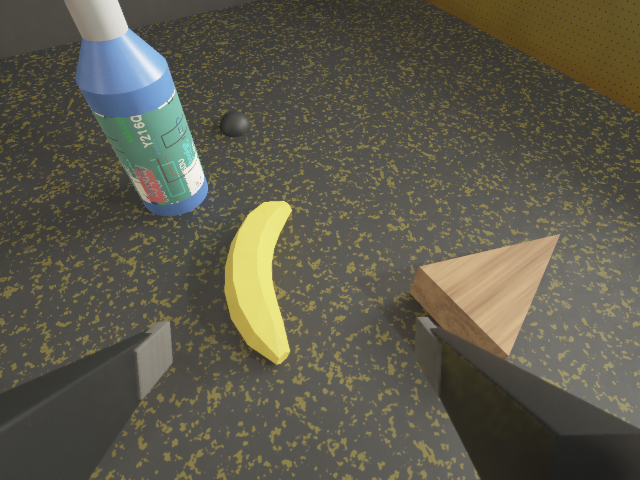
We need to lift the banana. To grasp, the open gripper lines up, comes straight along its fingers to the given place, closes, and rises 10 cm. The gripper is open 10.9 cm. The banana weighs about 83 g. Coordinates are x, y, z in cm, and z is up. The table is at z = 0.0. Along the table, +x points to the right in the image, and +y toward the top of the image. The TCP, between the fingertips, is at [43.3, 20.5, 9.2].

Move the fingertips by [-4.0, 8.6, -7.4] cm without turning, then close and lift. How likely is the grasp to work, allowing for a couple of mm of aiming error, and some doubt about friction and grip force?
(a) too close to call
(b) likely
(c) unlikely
b

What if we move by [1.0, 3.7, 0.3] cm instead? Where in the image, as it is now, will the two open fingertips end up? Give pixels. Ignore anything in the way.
[207, 268] and [423, 264]

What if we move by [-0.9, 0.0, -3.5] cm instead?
[175, 367] and [383, 363]
